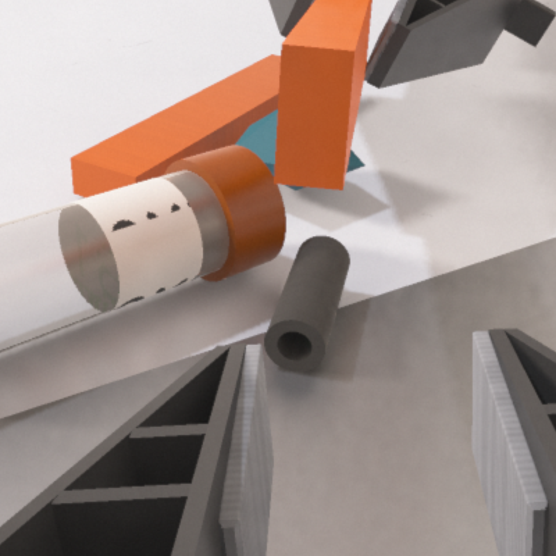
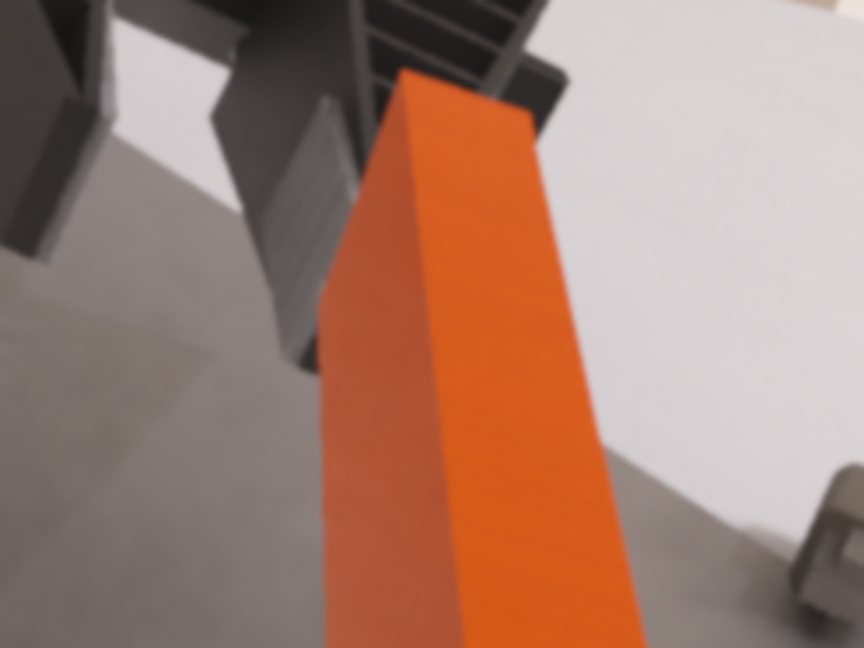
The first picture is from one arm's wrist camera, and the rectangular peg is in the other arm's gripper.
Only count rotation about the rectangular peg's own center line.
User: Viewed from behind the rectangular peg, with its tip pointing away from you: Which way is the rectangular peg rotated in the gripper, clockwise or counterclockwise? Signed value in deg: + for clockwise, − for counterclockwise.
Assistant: +23

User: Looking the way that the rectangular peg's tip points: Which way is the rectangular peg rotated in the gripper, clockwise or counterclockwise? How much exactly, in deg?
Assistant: 23° clockwise
